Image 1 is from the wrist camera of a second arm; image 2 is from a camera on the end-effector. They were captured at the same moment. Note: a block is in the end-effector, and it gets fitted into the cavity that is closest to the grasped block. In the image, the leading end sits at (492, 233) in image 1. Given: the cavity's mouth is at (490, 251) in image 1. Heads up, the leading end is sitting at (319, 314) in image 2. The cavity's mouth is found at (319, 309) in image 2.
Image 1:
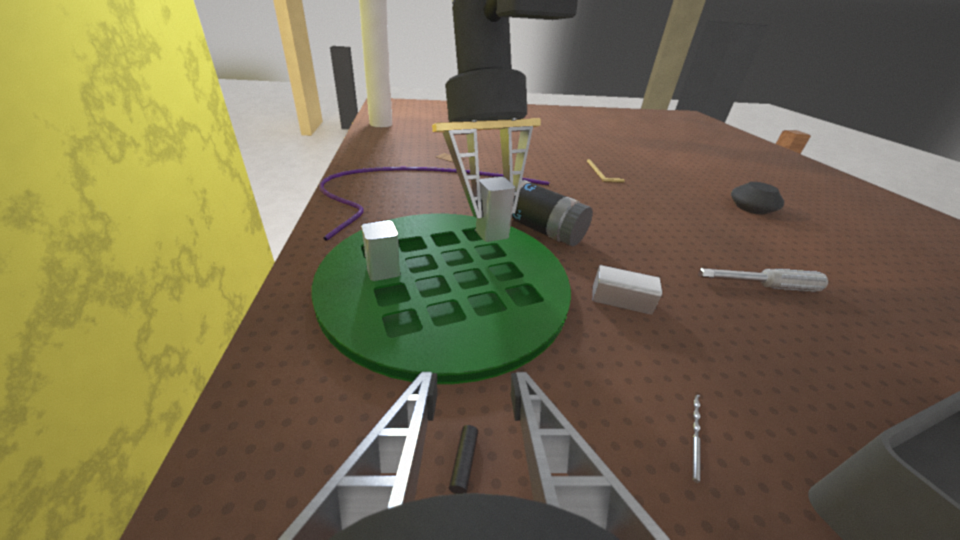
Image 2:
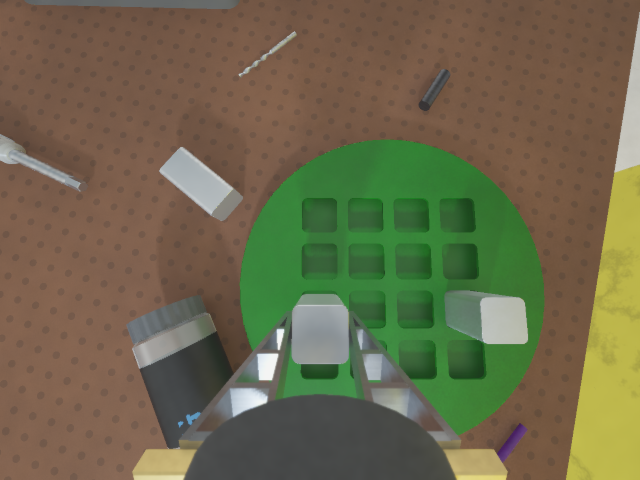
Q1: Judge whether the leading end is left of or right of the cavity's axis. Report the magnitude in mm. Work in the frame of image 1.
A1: Left, 0.2 mm
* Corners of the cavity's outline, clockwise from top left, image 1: (472, 246), (496, 242), (508, 256), (483, 260)
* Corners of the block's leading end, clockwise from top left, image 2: (300, 294), (339, 294), (339, 334), (299, 334)
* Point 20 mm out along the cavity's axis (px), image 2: (319, 314)
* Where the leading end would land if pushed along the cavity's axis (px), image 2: (319, 309)
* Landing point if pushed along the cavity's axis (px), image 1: (490, 251)
